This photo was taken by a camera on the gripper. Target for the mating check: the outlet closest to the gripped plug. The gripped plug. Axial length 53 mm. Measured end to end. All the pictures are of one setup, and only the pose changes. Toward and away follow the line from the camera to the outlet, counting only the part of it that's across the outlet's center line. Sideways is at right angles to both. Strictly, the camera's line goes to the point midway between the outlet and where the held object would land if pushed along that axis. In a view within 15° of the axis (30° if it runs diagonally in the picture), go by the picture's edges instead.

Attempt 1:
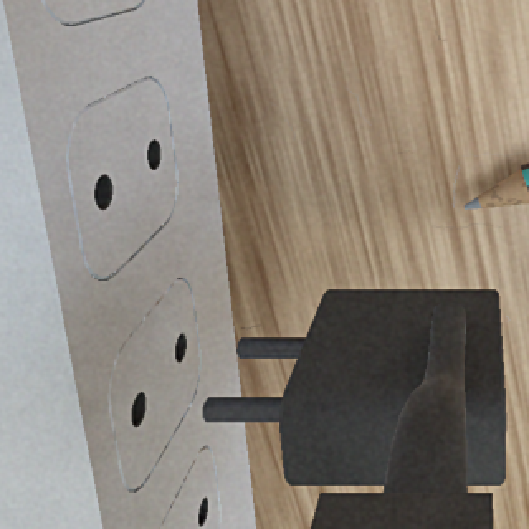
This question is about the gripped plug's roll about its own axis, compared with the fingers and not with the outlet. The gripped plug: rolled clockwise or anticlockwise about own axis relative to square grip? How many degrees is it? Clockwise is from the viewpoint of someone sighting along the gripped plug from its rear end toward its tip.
0°

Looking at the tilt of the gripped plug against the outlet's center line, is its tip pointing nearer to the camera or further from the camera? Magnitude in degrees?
0°

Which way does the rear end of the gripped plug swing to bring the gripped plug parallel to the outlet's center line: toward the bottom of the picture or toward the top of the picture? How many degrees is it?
0°

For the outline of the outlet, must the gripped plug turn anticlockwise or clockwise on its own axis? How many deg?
0°
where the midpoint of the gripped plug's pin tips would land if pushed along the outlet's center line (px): (161, 376)
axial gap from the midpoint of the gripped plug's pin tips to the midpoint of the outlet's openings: 12.0 mm

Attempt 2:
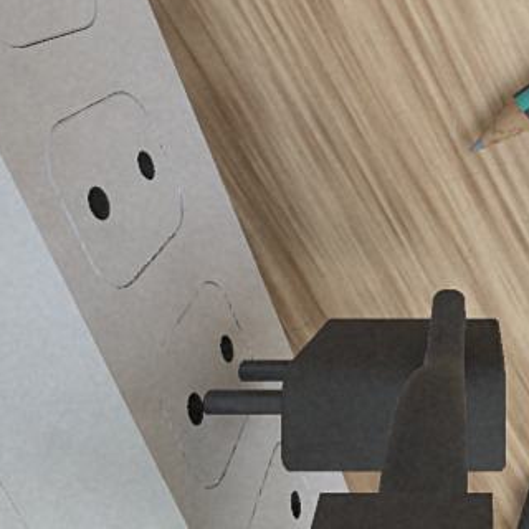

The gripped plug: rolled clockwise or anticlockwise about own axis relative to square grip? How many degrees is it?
clockwise, 19°

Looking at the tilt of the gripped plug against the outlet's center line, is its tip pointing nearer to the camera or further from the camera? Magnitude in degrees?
nearer, 6°

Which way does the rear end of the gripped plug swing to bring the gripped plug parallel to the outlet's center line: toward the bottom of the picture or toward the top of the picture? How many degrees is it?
up, 14°

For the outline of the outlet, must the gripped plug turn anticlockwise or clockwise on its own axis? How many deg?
anticlockwise, 19°
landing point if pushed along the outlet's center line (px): (213, 388)
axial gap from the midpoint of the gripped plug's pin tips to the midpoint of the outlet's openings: 2.3 mm

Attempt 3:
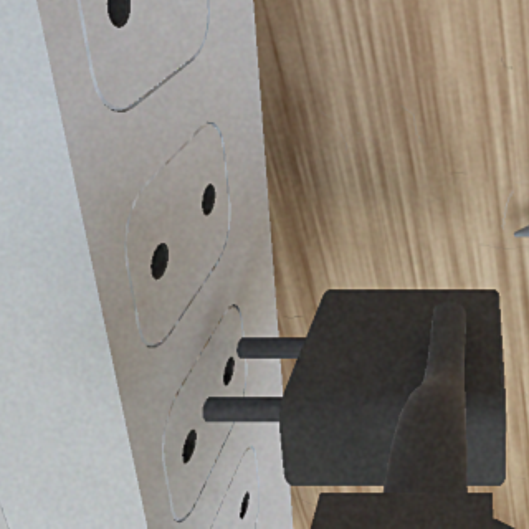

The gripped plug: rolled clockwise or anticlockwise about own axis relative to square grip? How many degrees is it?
0°

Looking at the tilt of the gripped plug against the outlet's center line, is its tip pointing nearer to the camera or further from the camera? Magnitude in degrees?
0°

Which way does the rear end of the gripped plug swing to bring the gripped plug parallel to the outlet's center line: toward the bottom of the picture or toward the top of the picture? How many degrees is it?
down, 5°

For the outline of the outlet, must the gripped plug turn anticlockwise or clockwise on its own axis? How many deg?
anticlockwise, 9°
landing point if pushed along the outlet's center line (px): (206, 374)
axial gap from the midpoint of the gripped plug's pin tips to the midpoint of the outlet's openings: 3.3 mm

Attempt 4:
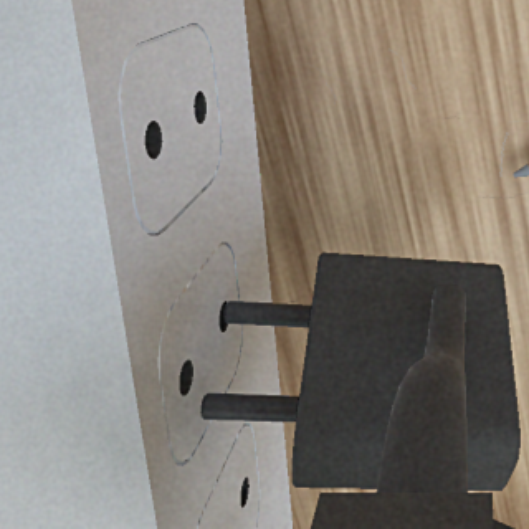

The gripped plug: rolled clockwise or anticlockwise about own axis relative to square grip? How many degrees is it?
anticlockwise, 25°

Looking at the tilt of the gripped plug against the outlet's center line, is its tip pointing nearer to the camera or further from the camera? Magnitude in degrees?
nearer, 10°

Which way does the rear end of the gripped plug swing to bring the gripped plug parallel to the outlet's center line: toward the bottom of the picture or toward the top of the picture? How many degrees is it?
up, 3°

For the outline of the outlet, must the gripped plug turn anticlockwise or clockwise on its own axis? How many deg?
clockwise, 24°
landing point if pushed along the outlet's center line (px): (208, 356)
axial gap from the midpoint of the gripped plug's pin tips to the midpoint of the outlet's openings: 1.2 mm

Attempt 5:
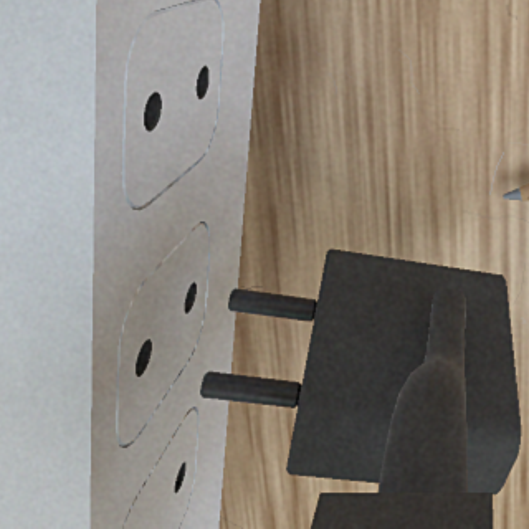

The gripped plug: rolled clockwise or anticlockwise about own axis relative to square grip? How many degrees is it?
anticlockwise, 18°

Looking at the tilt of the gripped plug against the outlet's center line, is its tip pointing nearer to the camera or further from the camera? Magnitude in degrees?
nearer, 8°

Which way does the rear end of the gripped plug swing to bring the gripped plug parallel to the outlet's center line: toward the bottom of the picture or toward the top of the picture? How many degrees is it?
down, 1°

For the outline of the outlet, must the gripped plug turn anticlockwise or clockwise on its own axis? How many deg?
clockwise, 17°
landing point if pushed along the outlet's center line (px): (176, 332)
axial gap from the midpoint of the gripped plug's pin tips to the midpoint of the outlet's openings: 7.3 mm

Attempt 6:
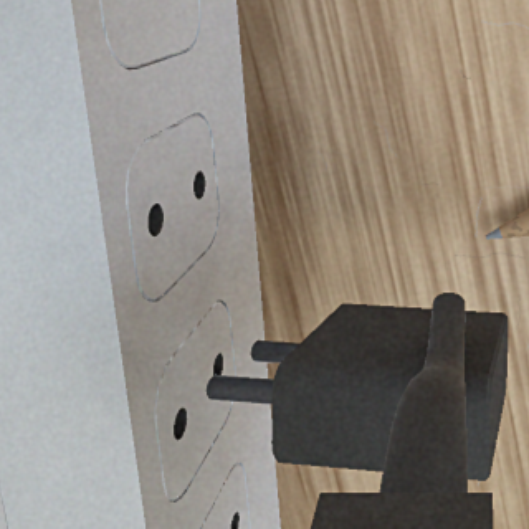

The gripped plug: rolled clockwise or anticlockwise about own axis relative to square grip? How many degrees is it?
clockwise, 14°

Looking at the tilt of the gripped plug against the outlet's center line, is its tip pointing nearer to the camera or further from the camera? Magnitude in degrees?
further, 4°

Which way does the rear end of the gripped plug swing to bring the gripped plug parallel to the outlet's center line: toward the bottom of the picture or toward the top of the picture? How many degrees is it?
up, 3°

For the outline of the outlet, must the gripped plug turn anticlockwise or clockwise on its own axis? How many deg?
anticlockwise, 11°
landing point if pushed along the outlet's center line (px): (194, 366)
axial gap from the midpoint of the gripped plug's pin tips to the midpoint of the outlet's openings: 8.0 mm

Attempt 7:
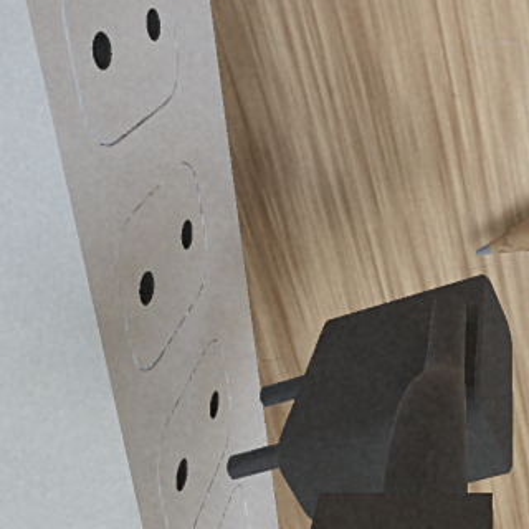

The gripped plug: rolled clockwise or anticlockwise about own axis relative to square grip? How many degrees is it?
anticlockwise, 4°

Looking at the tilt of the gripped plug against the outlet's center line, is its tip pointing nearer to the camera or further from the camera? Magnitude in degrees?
further, 16°

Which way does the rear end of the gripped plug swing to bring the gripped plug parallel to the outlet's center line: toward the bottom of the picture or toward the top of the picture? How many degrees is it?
down, 12°

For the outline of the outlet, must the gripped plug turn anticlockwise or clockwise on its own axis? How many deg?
0°
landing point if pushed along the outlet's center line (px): (194, 431)
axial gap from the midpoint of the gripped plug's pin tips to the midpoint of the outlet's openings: 10.8 mm

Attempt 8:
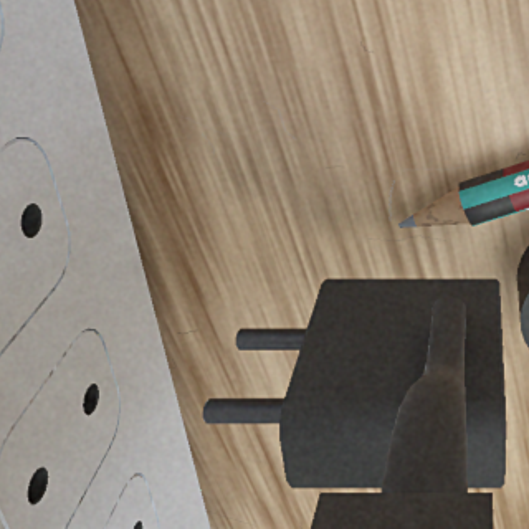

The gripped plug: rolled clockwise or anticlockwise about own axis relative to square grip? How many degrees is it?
anticlockwise, 8°

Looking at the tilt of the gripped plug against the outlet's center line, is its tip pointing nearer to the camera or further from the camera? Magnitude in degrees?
0°

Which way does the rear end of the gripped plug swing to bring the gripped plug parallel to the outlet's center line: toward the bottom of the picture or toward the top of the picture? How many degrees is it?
0°

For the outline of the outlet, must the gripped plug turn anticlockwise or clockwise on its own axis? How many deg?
anticlockwise, 2°
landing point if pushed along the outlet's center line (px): (82, 372)
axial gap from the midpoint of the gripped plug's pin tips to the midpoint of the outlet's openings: 26.9 mm
